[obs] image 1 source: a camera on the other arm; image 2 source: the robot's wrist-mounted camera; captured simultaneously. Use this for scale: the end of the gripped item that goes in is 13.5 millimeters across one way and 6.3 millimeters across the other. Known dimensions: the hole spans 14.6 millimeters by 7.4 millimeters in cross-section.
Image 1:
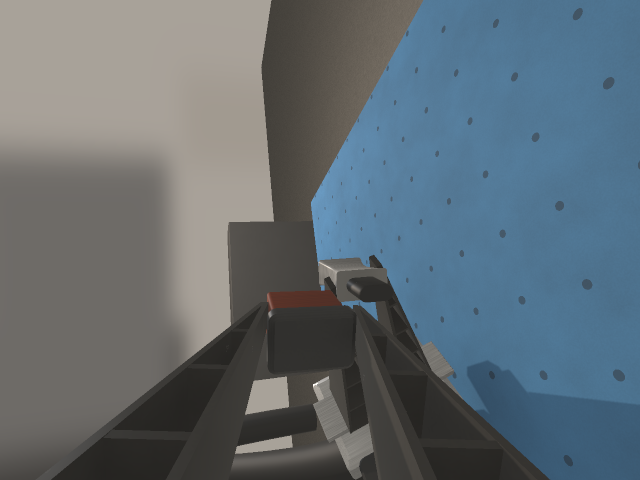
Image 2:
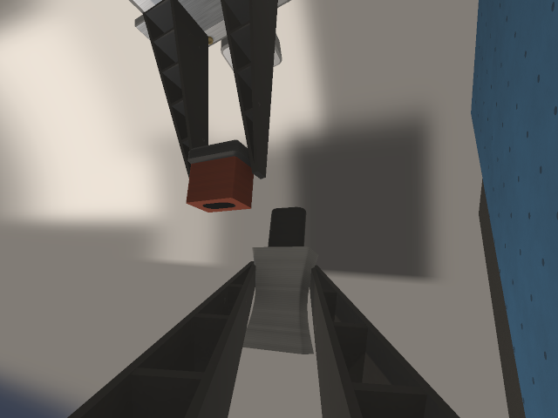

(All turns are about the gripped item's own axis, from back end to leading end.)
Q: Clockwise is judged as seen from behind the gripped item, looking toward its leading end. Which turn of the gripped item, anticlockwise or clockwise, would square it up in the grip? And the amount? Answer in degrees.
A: Clockwise, 22 deg
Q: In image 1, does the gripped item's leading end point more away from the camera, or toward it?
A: Toward
